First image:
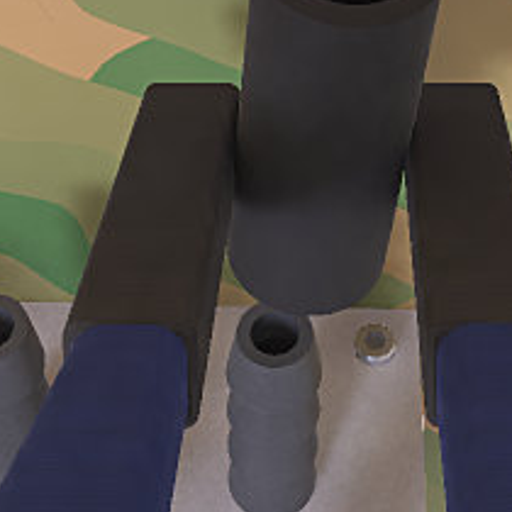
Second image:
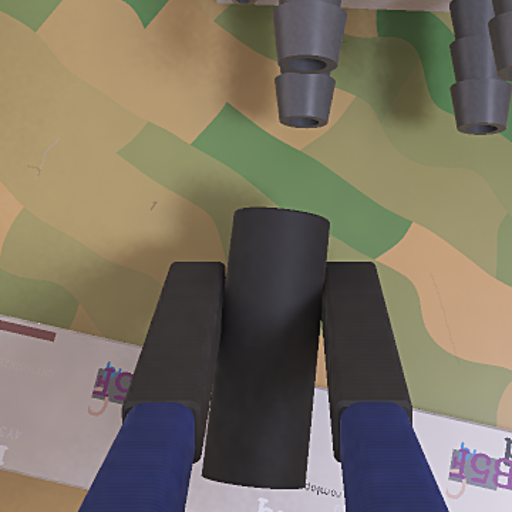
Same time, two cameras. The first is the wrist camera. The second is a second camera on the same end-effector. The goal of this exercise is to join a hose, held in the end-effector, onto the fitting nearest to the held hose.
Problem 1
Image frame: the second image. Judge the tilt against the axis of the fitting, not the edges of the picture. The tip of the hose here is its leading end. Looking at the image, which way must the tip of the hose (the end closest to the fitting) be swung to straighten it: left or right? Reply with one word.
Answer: left
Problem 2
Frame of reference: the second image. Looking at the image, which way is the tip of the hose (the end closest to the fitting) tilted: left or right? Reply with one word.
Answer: right
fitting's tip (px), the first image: (274, 333)
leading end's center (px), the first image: (306, 247)
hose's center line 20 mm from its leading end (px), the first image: (326, 111)
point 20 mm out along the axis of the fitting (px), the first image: (276, 212)
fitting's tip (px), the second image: (303, 122)
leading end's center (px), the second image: (282, 216)
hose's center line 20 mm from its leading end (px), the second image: (267, 347)
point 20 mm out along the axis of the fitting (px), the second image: (299, 245)
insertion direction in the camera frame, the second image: [0.04, -0.96, 0.26]
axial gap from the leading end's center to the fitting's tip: 0.0156 m
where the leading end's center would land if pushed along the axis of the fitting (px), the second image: (286, 120)
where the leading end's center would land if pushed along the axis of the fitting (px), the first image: (302, 339)
